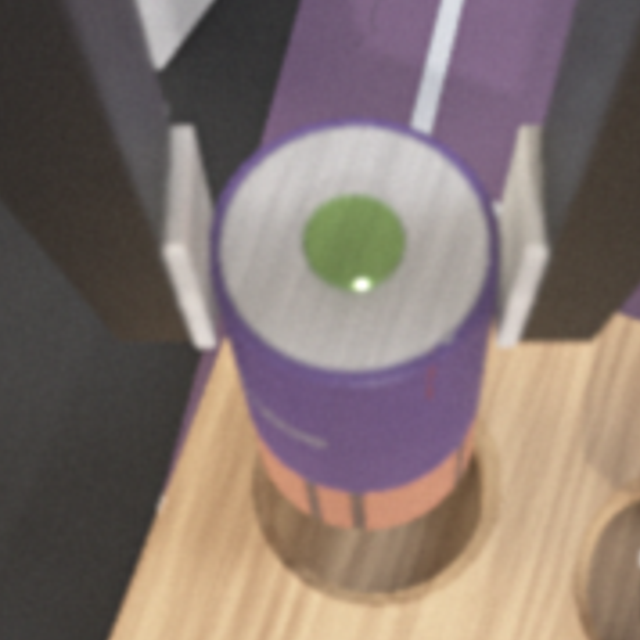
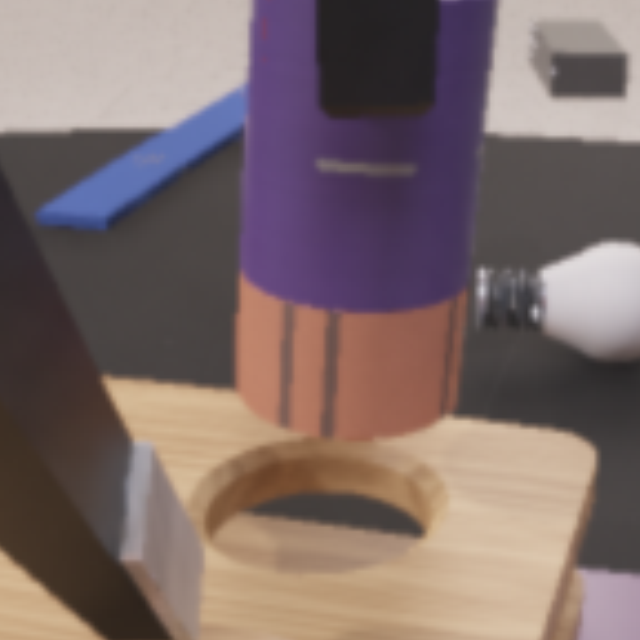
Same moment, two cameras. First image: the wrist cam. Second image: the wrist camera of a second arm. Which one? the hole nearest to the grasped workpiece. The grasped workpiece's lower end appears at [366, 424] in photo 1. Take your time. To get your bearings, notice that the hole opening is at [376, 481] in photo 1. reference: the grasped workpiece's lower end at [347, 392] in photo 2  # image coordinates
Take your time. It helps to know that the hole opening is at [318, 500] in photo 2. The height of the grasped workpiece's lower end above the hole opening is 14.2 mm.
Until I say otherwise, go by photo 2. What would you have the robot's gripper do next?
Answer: Tilt the grasped workpiece's top 4° left, pivoting on its leading end. Move the grasped workpiece 3.9 mm left and 1.5 mm to the near side. Then push it straight in.
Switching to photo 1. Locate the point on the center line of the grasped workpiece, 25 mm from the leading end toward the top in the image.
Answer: [361, 348]
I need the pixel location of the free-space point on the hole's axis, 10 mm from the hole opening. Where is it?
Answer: [378, 463]
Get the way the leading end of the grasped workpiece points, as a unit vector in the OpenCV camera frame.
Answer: [0.02, 0.35, 0.94]
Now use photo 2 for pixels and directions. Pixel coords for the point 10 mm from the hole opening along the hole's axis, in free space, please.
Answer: [315, 429]
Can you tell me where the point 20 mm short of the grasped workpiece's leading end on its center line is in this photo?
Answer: [357, 234]
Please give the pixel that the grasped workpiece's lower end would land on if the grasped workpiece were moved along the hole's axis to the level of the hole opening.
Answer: [349, 493]
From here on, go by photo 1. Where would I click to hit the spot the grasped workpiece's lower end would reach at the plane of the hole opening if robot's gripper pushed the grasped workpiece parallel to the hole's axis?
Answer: [365, 451]
